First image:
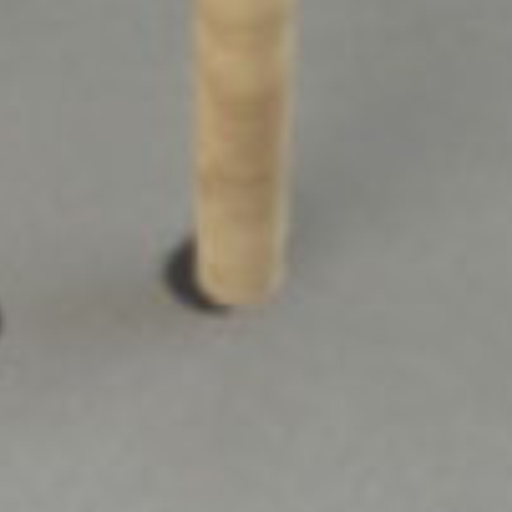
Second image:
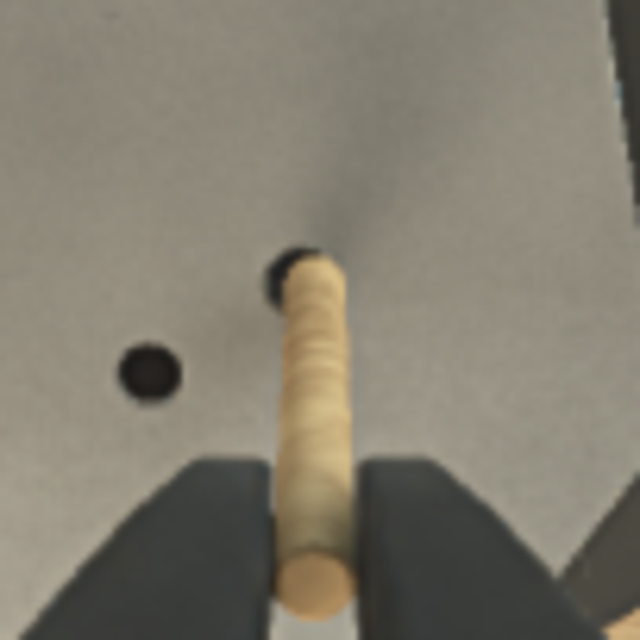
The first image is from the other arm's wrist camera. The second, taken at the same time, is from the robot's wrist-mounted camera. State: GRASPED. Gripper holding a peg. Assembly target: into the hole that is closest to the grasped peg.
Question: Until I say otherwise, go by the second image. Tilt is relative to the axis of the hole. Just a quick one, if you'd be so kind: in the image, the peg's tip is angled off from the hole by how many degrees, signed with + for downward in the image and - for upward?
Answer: -3.3°
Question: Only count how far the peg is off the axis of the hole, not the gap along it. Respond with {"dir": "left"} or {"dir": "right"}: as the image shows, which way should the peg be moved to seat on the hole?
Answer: {"dir": "left"}
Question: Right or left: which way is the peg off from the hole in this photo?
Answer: It's off to the right.
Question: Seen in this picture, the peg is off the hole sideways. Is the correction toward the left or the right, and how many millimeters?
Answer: Toward the left, 2 mm
